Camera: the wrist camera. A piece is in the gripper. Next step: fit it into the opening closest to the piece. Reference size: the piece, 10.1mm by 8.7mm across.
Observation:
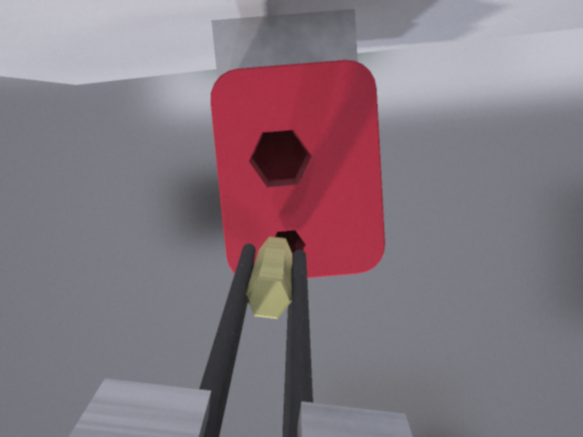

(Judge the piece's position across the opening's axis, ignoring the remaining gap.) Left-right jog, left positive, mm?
-3.9 mm
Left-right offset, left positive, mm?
3.9 mm
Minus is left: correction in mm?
3.9 mm
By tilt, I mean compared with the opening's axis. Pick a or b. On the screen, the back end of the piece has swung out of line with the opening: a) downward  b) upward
b
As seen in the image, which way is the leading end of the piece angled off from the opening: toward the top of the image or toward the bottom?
bottom
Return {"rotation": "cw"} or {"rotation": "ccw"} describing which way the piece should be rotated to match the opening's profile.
{"rotation": "ccw"}
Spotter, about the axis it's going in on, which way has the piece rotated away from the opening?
Clockwise
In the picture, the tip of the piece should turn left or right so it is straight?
left
